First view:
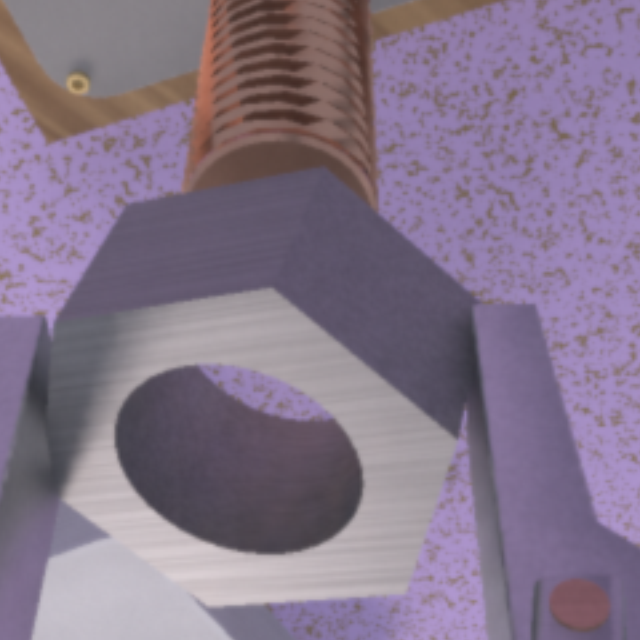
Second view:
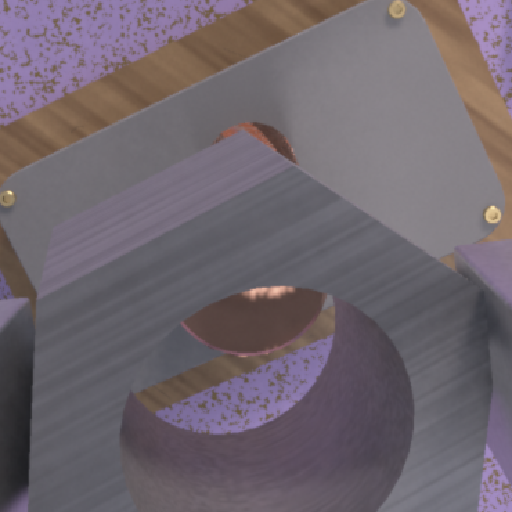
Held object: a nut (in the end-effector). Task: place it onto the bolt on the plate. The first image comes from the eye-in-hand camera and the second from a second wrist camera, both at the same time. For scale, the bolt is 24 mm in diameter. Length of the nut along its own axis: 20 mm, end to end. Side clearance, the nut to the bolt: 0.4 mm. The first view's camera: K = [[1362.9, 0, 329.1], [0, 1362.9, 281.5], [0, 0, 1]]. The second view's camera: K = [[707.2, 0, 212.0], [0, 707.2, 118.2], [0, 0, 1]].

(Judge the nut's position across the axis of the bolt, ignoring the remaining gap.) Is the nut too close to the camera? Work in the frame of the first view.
No.
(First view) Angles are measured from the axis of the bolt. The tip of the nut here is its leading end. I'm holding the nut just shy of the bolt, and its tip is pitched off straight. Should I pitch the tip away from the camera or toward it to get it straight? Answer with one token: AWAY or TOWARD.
TOWARD
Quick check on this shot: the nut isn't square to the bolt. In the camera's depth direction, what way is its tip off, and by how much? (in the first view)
Away from the camera, 2.0°
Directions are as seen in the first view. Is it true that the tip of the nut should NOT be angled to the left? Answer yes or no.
no
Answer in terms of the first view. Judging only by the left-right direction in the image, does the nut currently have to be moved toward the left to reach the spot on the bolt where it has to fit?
Yes
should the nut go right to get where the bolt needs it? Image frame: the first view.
no
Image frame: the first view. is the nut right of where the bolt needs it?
yes
